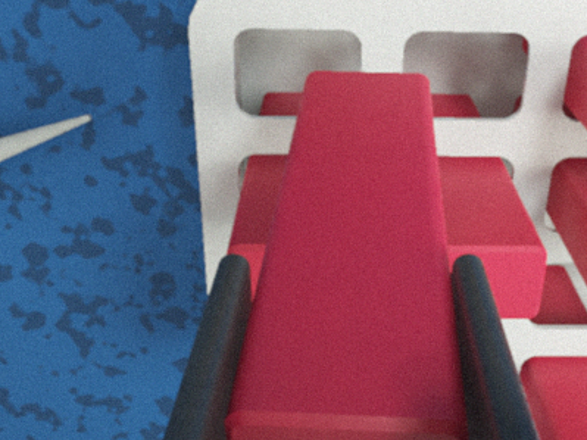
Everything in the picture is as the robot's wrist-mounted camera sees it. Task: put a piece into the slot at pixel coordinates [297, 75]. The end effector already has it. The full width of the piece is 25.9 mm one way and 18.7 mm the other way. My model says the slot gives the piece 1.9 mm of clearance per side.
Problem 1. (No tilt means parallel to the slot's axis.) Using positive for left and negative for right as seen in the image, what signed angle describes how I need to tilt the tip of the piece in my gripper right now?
4°
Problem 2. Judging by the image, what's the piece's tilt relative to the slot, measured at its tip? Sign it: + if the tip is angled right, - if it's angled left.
4°
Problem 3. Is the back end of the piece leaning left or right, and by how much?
Left, 4°
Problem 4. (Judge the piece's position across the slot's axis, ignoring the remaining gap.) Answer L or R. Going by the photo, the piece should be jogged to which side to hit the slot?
L
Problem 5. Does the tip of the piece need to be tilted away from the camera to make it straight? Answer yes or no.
yes
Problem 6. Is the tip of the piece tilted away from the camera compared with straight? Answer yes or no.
no
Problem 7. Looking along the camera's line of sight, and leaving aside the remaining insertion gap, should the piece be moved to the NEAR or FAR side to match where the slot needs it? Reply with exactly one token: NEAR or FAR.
NEAR
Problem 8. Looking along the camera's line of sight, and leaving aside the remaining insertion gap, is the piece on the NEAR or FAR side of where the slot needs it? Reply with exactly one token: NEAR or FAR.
FAR
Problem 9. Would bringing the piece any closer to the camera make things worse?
No
